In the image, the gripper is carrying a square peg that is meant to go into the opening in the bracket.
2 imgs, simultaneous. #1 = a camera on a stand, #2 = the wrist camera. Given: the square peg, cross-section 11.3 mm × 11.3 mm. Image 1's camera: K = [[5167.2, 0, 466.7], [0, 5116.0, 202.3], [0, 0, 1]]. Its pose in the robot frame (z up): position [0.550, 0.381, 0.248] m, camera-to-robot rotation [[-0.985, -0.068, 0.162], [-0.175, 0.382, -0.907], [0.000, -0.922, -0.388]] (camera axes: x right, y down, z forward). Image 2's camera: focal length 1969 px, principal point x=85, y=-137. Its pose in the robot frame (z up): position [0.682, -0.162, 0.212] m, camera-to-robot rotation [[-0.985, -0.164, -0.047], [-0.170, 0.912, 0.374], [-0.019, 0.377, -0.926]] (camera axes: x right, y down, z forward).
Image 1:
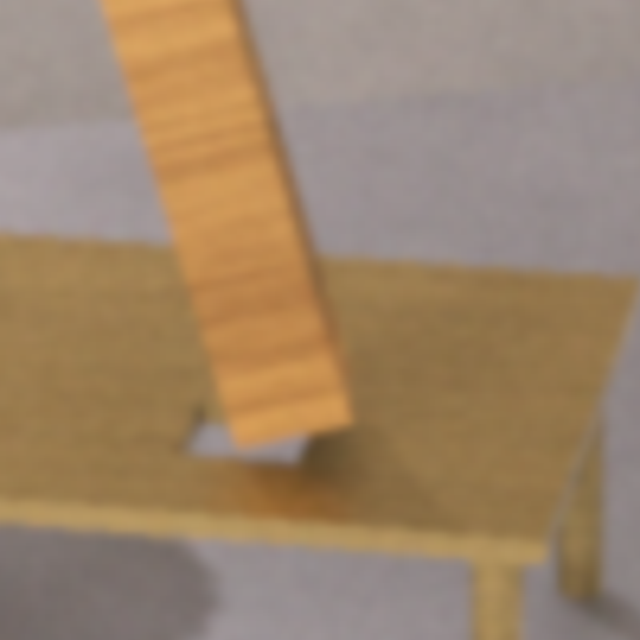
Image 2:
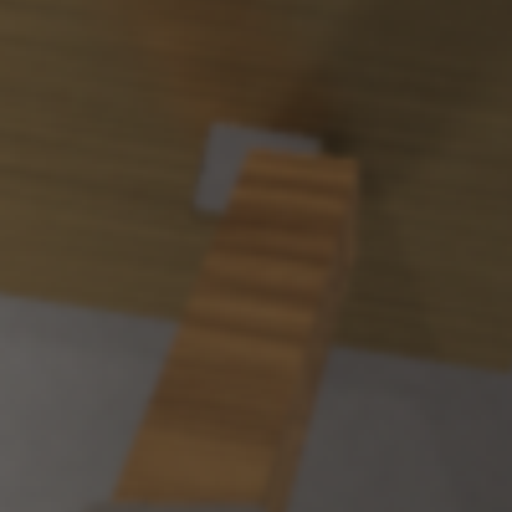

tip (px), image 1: x=295, y=412
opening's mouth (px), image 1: x=248, y=430
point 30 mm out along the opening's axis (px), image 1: x=242, y=145
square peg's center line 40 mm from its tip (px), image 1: x=184, y=37
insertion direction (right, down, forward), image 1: [0.00, 0.92, 0.39]
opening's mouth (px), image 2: x=255, y=181
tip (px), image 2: x=302, y=201
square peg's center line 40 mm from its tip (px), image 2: x=223, y=442
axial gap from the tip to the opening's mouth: 2.5 mm
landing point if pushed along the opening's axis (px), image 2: x=300, y=189
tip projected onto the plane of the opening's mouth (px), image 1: x=296, y=435
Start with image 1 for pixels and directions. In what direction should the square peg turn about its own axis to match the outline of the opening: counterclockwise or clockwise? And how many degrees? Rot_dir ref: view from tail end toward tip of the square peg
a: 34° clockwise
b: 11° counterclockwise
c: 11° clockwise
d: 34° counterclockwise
c
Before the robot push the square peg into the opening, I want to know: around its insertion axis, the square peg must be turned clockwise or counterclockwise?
Clockwise
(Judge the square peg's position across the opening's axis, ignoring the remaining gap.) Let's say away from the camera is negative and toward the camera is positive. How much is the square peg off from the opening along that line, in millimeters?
+1.1 mm
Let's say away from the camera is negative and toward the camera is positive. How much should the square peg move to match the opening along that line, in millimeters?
-1.1 mm
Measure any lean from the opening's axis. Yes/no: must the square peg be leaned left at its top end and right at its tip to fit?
no
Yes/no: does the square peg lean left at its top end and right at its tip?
yes
